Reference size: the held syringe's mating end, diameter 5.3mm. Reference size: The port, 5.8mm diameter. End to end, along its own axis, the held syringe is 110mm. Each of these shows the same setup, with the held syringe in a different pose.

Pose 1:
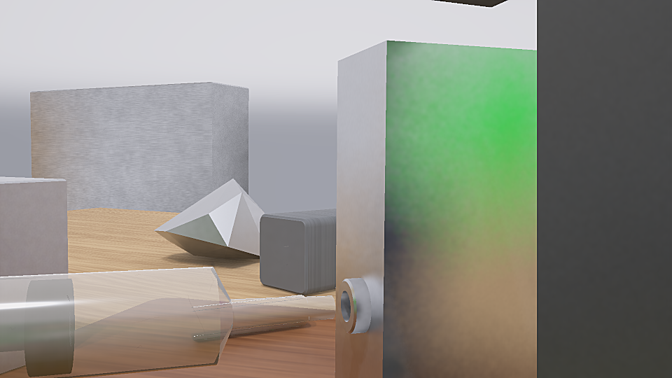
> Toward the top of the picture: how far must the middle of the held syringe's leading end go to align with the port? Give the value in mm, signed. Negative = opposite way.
0

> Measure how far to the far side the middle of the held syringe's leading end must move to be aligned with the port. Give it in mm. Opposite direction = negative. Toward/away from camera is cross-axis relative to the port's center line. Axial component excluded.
0

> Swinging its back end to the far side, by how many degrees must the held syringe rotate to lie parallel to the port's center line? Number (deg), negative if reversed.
0

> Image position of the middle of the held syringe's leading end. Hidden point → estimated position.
[332, 307]

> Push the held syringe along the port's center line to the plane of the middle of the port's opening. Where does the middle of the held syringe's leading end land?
[345, 306]

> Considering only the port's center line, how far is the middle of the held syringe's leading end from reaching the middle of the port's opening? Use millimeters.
3 mm

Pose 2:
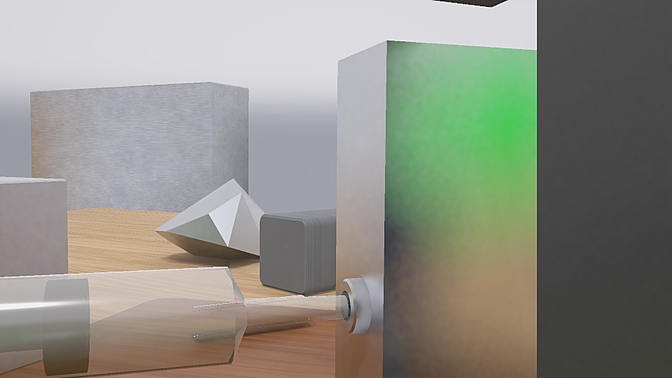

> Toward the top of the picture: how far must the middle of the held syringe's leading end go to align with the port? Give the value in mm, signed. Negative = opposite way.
0

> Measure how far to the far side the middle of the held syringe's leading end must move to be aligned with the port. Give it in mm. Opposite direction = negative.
0

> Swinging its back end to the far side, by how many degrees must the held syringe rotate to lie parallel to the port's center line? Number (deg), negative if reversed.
0

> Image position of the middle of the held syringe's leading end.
[344, 306]

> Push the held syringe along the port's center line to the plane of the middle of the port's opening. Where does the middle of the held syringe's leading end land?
[345, 306]

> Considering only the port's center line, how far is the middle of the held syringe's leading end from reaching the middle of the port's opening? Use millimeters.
0 mm

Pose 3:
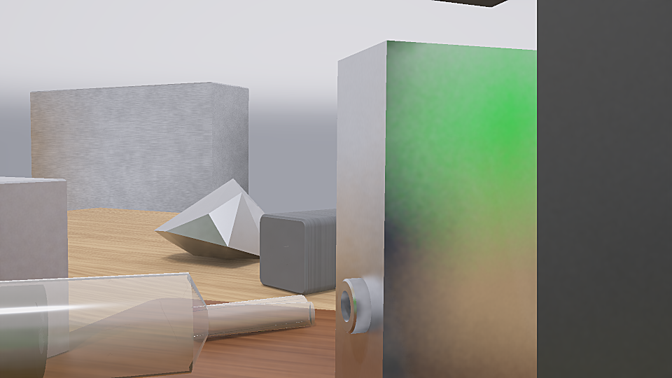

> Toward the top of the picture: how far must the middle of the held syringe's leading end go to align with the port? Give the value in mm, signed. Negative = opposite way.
1

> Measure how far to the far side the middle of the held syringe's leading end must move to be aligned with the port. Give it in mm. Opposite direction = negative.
1

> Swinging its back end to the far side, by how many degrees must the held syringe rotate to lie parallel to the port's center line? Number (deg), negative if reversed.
-1

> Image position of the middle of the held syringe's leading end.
[312, 313]

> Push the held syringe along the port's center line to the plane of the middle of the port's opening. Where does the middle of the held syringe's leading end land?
[348, 311]

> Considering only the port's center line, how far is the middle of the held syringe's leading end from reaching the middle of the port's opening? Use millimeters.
7 mm
